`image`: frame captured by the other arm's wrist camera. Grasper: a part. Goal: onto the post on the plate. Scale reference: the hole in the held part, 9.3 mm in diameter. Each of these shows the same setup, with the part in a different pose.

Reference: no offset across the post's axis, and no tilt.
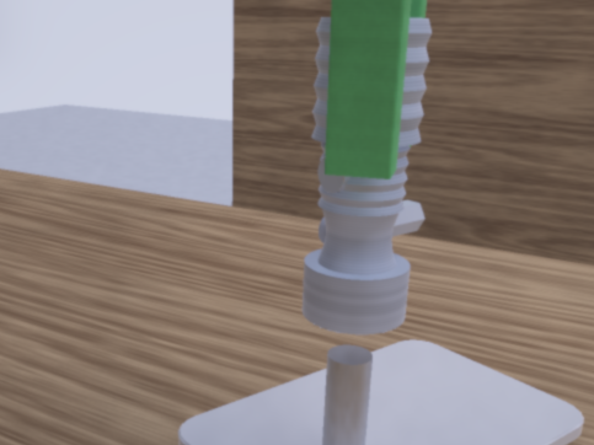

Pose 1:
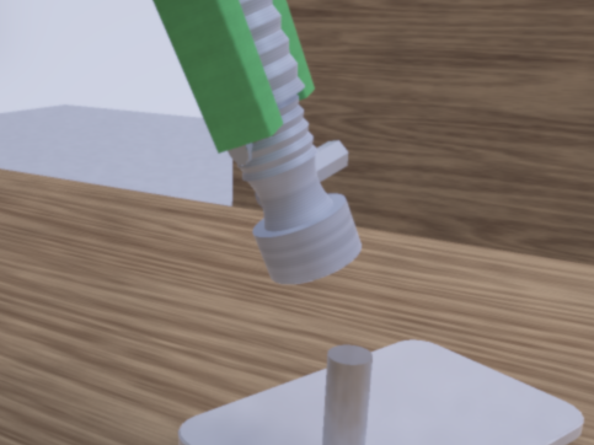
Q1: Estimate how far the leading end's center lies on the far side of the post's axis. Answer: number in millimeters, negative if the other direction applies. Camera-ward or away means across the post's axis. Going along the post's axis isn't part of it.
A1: 10.4
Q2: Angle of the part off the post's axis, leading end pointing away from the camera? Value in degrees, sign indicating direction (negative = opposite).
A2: 3.9
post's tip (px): [350, 354]
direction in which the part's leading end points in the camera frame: [0.36, 0.86, 0.35]

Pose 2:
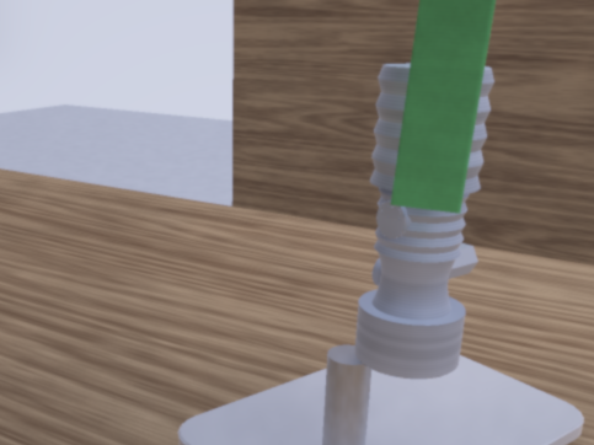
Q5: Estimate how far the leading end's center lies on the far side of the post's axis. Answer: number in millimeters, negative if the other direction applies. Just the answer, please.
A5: -0.9
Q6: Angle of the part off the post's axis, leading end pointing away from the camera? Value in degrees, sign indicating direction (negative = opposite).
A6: -1.1
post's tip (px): [350, 354]
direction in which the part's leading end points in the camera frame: [-0.02, 0.94, 0.35]

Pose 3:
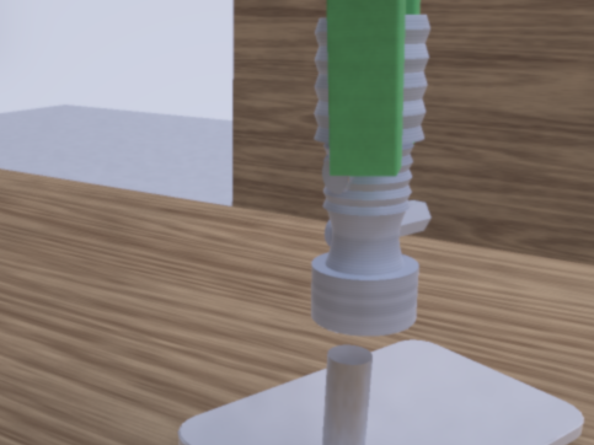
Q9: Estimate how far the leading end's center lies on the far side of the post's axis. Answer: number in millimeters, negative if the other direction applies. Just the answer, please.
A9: -1.4
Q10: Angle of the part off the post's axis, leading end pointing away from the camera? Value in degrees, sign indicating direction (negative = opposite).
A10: -1.6
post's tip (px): [350, 354]
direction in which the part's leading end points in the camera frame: [0.03, 0.94, 0.33]

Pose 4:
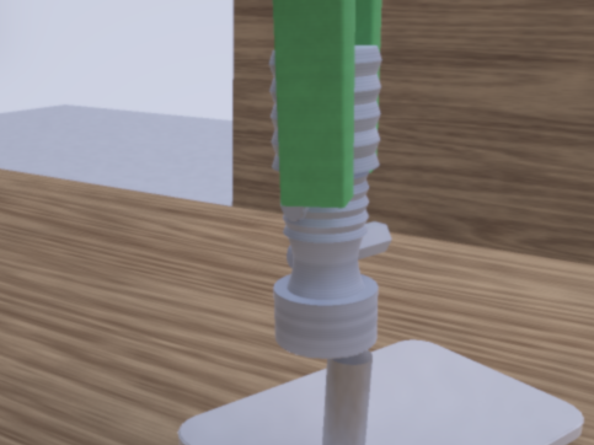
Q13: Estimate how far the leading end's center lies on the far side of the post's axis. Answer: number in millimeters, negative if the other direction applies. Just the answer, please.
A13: -1.1
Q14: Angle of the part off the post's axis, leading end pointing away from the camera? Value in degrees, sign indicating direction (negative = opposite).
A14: -0.3
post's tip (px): [350, 354]
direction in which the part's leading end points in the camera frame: [0.04, 0.94, 0.35]

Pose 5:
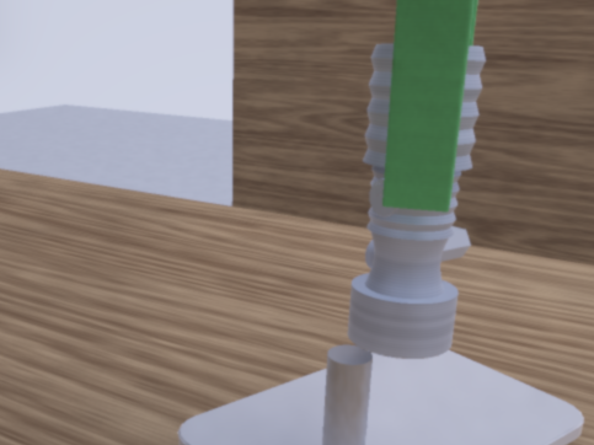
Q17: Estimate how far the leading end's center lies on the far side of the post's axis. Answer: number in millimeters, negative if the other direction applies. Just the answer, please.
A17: -0.3
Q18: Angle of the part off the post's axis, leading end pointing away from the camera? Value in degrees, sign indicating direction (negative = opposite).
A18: -3.1
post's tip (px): [350, 354]
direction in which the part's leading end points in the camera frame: [-0.03, 0.95, 0.31]

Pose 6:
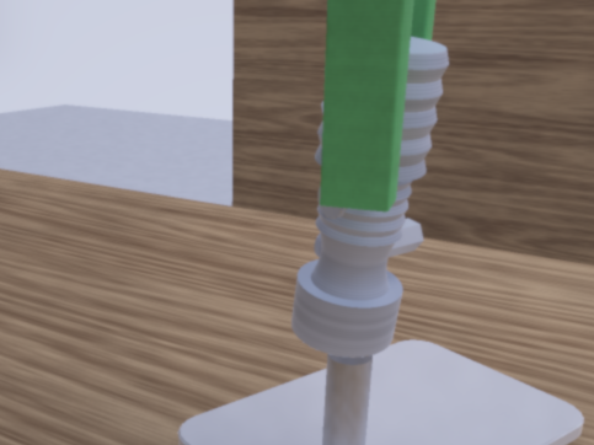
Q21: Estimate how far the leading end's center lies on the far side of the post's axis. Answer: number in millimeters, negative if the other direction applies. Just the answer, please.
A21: -1.1
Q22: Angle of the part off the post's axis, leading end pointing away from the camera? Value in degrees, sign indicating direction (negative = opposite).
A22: 6.9
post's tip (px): [350, 354]
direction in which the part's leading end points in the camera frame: [-0.08, 0.87, 0.48]

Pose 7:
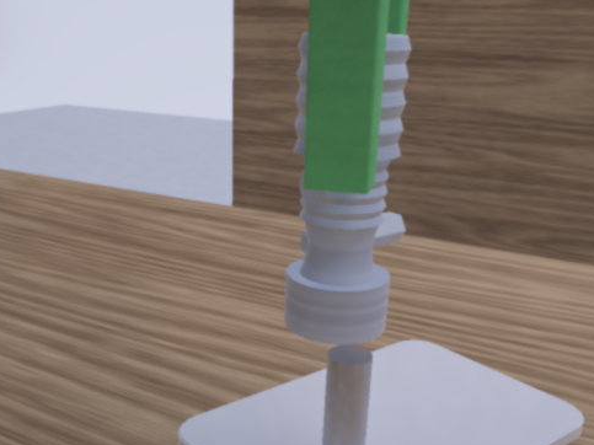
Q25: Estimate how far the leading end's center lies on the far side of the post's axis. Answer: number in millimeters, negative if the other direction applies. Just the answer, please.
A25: 0.7
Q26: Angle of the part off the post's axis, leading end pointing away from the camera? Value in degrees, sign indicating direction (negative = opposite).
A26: 0.0
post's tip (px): [350, 354]
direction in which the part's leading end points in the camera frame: [-0.02, 0.93, 0.36]
